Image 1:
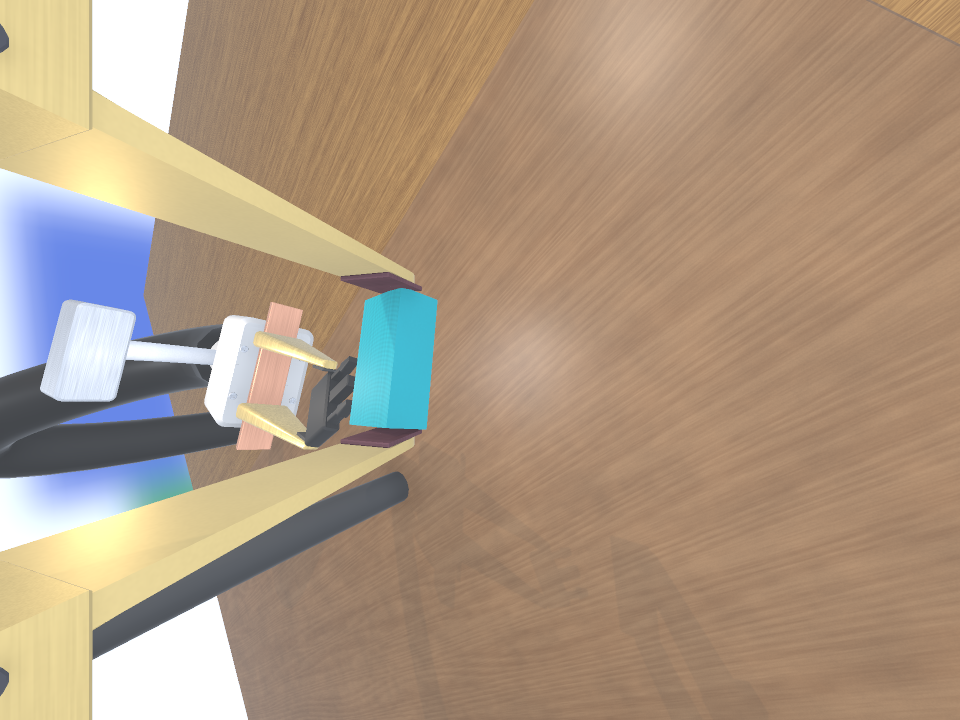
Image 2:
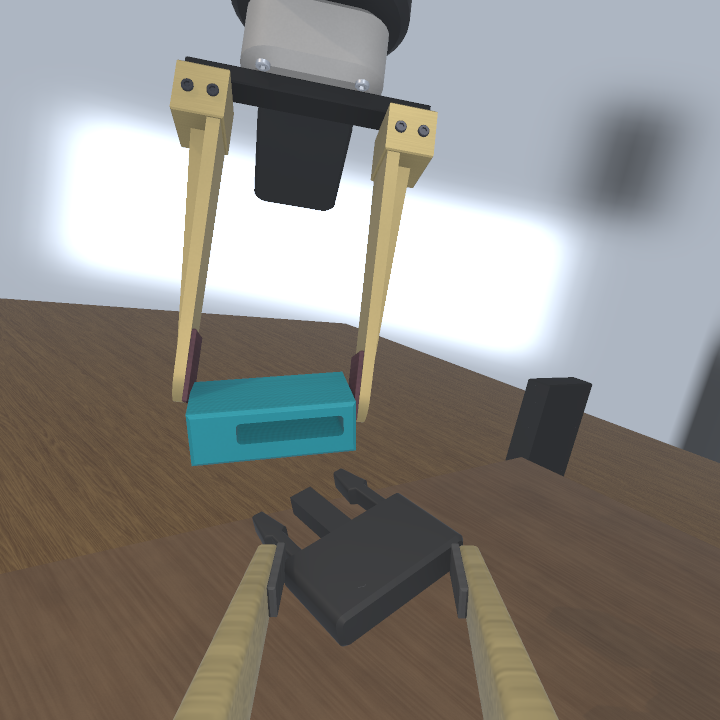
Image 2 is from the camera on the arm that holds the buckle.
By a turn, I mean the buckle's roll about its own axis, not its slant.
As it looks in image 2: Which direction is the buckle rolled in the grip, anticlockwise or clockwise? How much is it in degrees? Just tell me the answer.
9° anticlockwise

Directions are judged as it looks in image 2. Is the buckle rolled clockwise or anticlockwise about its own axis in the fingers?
anticlockwise
